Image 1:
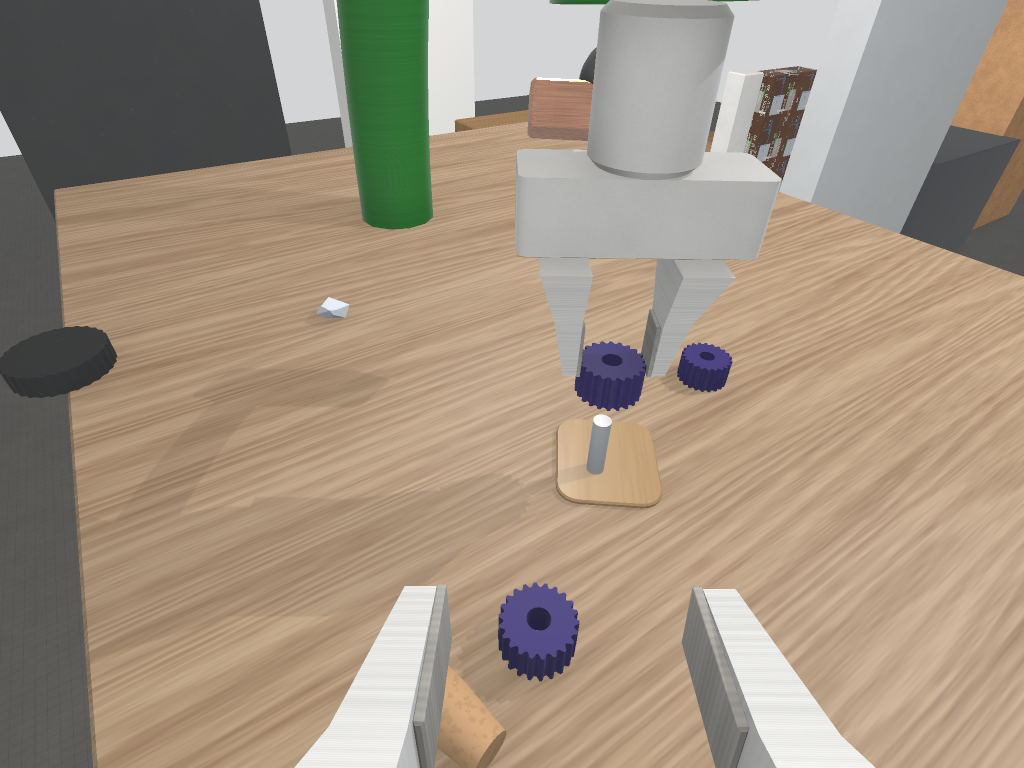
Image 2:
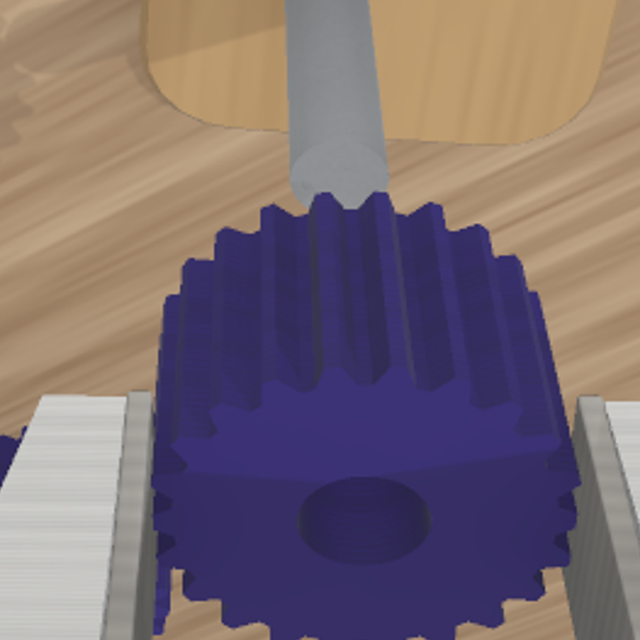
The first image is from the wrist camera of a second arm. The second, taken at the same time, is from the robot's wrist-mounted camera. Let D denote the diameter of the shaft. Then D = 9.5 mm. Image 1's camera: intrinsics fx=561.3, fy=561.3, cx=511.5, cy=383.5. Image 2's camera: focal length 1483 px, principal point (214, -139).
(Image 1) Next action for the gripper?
It's lined up and straight, so push it straight on.
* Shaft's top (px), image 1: (602, 420)
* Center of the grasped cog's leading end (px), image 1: (607, 389)
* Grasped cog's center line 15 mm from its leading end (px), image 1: (611, 364)
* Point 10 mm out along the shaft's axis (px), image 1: (604, 405)
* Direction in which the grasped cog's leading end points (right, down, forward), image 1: [-0.02, 0.79, 0.61]
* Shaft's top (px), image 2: (339, 179)
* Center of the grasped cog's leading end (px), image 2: (350, 337)
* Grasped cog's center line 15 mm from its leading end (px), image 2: (361, 490)
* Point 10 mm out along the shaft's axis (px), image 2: (344, 254)
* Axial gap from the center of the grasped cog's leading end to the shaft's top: 19.9 mm
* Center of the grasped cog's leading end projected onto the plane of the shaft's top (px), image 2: (339, 178)
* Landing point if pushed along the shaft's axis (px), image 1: (602, 420)
